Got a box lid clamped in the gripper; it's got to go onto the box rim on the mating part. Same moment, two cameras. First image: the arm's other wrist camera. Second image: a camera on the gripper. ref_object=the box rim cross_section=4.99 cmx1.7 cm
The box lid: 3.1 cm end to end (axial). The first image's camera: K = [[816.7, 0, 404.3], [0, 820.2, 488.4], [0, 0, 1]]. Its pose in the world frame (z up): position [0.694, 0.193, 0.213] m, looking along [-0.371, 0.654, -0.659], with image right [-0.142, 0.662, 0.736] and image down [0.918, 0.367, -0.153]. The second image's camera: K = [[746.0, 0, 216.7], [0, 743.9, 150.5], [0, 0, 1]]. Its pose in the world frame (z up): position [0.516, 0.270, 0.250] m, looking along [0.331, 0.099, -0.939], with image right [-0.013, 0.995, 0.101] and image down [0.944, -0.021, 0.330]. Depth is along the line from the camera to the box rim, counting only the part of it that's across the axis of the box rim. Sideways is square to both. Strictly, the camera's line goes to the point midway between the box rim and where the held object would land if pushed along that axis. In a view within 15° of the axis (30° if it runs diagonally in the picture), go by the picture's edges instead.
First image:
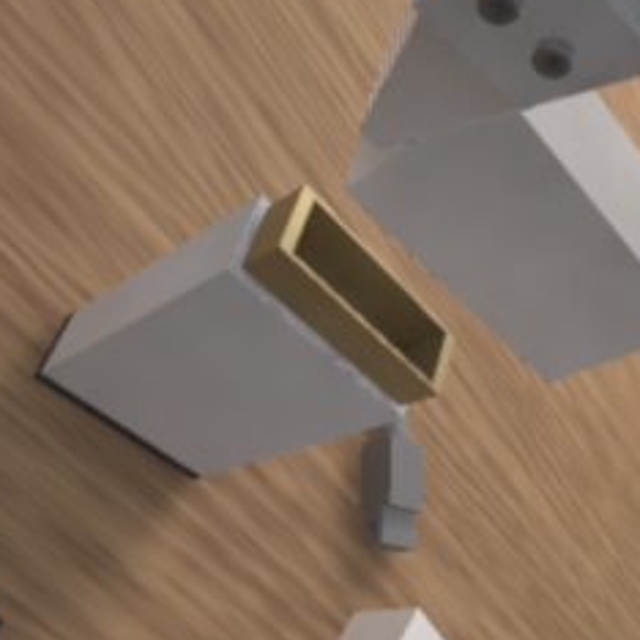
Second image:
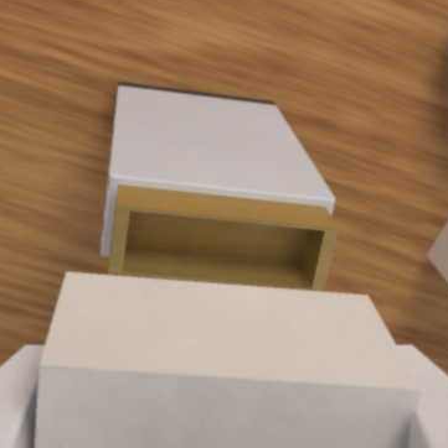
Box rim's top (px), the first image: (376, 296)
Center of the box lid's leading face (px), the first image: (465, 250)
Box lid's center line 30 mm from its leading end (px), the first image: (610, 173)
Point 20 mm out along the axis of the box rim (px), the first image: (449, 264)
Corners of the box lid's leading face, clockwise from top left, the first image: (371, 95), (557, 294), (546, 384), (341, 191)
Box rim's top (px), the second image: (223, 251)
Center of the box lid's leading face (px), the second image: (212, 339)
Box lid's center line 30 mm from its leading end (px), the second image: (225, 442)
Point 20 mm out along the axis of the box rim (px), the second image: (234, 297)
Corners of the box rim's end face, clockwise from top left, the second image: (116, 205), (338, 228), (323, 294), (108, 274)
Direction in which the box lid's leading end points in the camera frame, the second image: [-0.07, -0.28, 0.96]
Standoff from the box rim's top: 29 mm
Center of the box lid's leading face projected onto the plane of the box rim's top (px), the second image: (200, 267)
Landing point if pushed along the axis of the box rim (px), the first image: (356, 298)
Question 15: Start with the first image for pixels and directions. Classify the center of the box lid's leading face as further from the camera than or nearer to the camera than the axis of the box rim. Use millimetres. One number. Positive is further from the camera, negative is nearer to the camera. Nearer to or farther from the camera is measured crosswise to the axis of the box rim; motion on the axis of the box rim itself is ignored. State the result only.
-6
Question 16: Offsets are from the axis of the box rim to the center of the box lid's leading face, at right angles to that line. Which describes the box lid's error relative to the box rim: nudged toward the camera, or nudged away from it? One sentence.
It's nudged toward the camera.
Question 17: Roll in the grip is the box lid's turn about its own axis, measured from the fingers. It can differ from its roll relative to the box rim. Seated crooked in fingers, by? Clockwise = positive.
+6.8°
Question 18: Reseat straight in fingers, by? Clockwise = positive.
-6.8°
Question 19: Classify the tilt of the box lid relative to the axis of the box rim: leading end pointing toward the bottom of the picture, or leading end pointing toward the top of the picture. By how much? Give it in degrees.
Down, 3.5°
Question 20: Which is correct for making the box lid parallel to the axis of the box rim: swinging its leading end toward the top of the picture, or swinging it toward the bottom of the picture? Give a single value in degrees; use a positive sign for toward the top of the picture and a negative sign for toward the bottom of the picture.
+3.5
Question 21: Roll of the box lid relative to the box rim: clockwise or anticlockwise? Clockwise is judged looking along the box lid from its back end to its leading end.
Anticlockwise
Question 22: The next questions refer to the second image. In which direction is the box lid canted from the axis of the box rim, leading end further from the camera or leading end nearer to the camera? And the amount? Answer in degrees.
Further, 3.4°
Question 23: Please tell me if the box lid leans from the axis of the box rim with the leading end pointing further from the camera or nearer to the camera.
Further
